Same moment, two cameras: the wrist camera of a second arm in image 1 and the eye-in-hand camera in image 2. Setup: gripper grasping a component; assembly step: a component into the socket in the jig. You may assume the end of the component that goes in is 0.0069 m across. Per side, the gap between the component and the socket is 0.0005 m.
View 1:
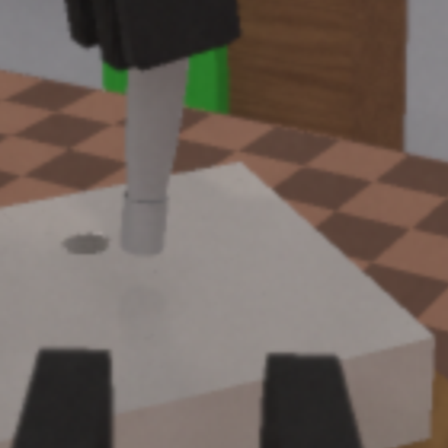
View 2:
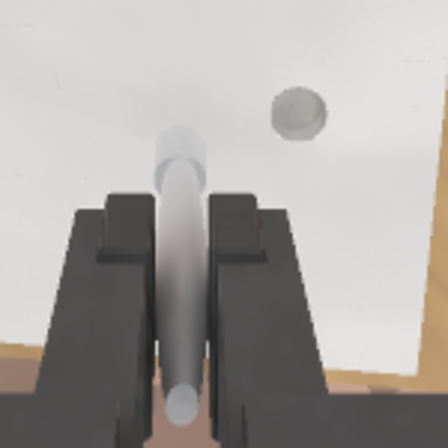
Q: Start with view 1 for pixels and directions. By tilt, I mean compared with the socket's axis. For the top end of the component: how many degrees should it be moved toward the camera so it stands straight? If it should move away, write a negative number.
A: +3.4°
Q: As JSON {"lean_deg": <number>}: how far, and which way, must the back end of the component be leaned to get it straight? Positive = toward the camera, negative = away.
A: {"lean_deg": 3.4}
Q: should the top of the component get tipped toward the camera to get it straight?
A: yes
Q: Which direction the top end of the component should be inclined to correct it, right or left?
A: It should be inclined to the left.
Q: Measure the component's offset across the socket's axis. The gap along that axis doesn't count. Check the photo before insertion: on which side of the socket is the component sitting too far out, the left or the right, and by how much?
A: The right, 9 mm
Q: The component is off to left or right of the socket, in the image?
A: Right
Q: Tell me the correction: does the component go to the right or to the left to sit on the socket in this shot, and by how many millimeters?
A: To the left, 9 millimeters
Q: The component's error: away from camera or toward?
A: Toward the camera.
